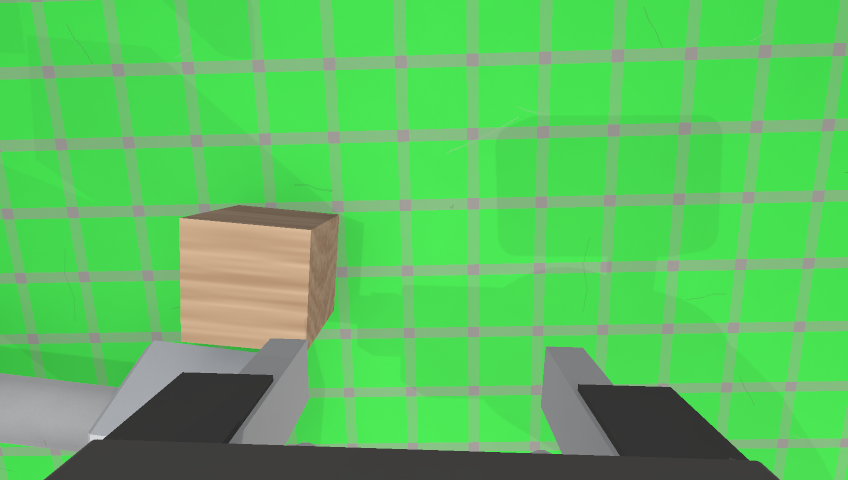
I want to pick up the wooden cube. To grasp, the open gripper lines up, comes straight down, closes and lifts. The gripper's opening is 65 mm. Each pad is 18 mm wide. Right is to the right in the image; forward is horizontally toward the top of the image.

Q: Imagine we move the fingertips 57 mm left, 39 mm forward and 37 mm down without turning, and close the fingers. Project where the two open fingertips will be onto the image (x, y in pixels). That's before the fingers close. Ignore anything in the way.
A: (172, 212) and (356, 217)

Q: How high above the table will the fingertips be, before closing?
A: 32 mm

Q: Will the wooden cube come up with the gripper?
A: Yes
